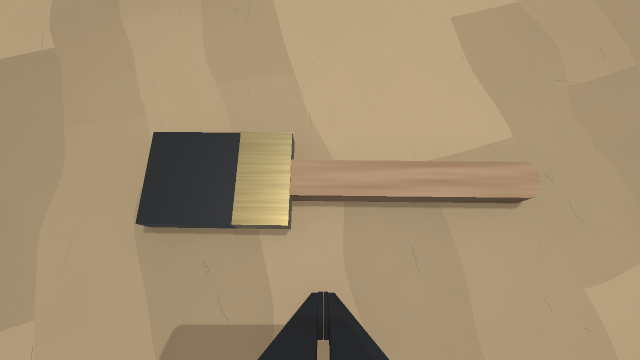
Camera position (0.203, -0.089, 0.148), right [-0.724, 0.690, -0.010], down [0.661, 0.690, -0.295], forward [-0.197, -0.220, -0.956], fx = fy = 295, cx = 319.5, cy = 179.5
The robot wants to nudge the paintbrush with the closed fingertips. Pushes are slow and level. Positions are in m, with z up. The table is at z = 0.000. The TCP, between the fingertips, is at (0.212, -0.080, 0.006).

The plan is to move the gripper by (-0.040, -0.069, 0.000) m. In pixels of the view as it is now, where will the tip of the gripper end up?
(287, 141)

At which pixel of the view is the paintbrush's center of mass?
(299, 180)

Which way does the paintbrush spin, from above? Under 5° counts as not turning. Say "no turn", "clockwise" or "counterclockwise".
no turn
